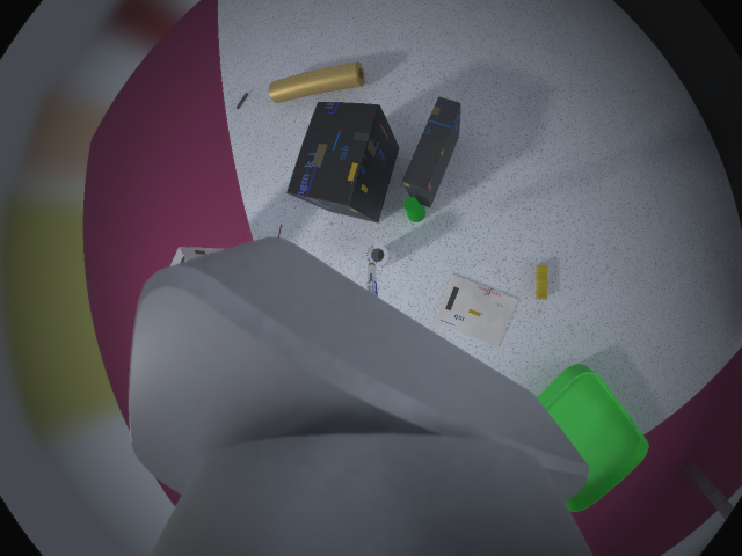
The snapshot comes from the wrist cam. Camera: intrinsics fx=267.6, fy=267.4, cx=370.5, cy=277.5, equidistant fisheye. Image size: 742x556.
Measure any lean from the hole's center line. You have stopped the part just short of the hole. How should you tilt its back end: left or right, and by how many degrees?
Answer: Left, 15°
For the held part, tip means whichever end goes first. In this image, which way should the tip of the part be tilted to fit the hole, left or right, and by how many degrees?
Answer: Right, 15 degrees
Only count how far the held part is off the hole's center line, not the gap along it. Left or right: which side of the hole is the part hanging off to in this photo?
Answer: right
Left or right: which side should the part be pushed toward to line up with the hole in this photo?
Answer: left
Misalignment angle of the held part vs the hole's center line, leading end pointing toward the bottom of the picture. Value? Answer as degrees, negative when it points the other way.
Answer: -11
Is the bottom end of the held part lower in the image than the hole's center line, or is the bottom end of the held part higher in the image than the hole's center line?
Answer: lower
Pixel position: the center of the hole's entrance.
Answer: (377, 255)
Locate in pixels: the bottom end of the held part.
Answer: (371, 265)
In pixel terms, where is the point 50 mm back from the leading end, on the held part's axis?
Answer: (371, 280)
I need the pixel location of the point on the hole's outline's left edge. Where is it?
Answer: (370, 255)
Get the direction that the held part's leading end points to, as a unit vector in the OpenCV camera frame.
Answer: [0.00, -0.24, 0.97]
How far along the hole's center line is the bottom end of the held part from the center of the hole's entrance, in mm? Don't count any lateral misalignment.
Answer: Can't tell exactly from nearly end-on: about 23 to 50 mm. A side view would settle it.
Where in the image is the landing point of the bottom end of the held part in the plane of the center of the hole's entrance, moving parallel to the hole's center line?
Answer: (379, 265)
